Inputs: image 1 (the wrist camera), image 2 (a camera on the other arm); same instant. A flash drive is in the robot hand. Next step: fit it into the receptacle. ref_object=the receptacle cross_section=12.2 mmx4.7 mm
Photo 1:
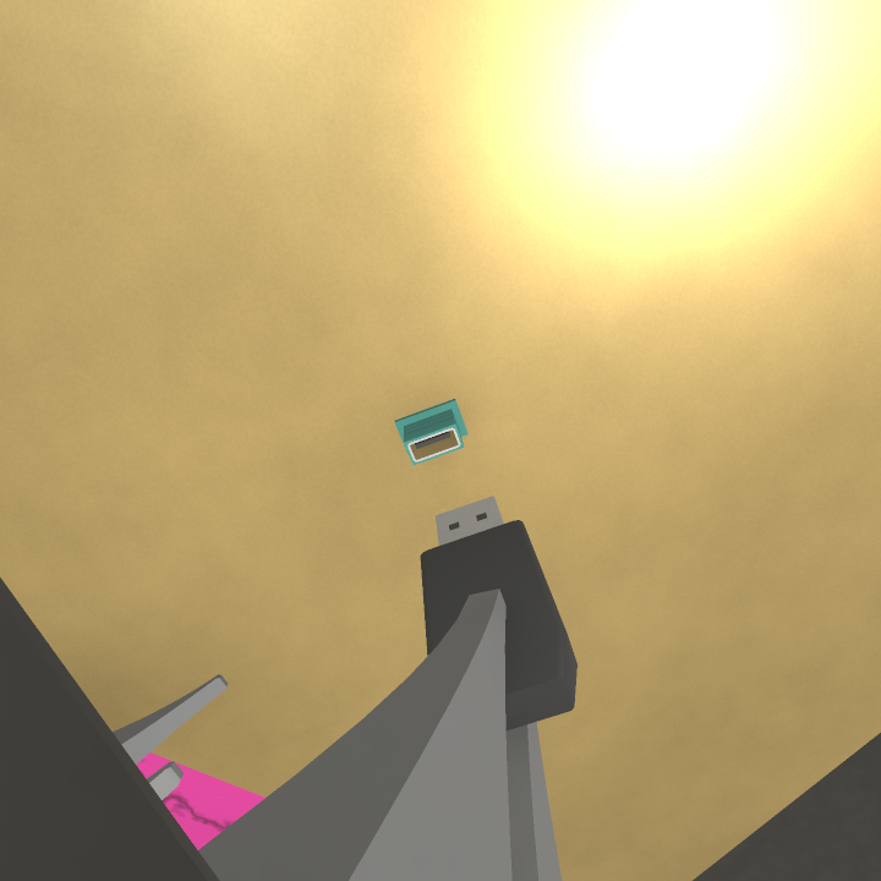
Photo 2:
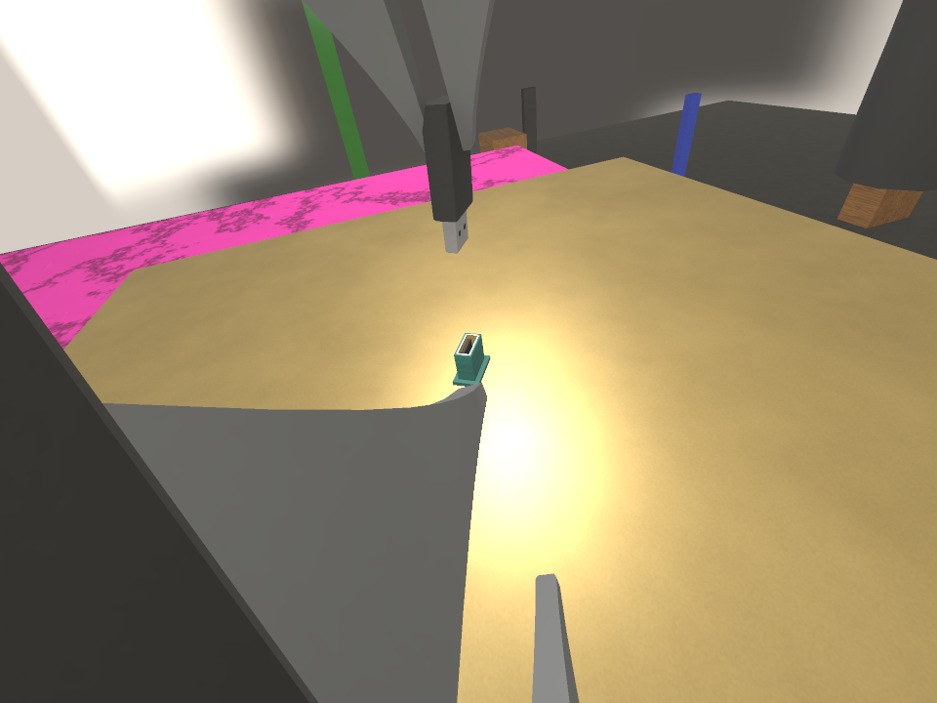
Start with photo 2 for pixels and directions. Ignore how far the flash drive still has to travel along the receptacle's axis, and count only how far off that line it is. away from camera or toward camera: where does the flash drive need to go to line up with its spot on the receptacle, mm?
toward camera, 4 mm
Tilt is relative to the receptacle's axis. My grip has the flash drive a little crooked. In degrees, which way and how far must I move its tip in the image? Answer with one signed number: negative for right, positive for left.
-3.4°
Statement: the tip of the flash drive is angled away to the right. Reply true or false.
false
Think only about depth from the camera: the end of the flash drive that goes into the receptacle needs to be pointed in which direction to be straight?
Toward the camera
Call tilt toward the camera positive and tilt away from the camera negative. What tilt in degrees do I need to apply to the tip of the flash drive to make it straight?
+1.9°
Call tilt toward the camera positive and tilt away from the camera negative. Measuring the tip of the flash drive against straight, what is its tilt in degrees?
-1.9°
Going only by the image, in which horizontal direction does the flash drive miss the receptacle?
Rightward
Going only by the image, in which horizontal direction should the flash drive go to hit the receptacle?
Leftward
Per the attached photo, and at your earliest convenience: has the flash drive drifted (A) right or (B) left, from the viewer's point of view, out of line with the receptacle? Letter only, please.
A
